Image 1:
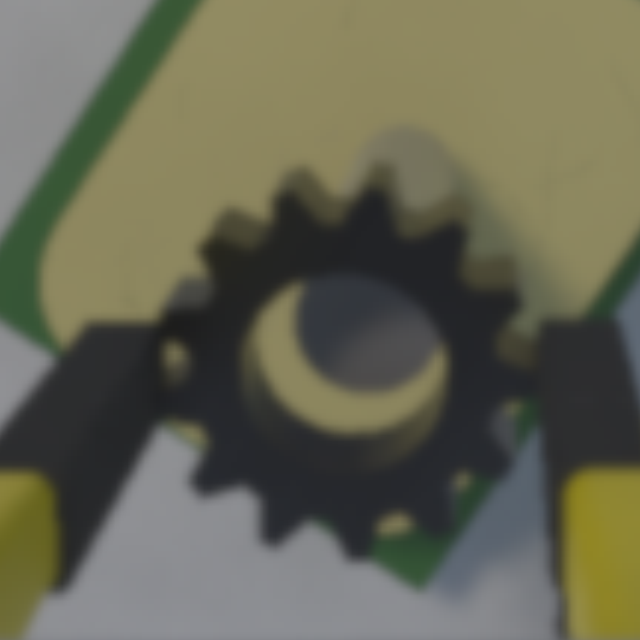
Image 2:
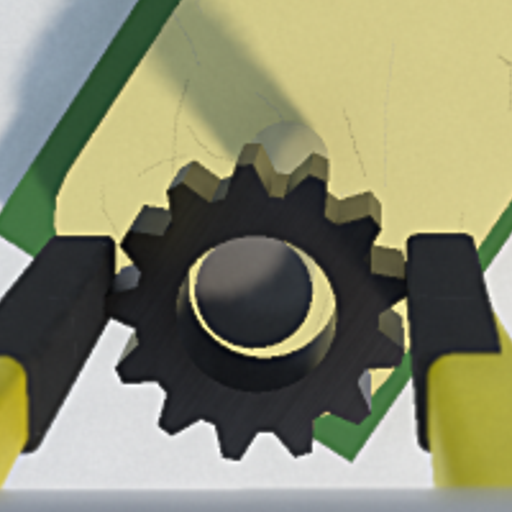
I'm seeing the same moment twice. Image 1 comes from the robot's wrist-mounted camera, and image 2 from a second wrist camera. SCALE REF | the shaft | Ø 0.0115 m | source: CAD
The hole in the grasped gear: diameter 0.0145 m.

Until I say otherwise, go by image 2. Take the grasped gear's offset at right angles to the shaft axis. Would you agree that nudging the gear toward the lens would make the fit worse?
Yes

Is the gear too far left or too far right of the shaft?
right
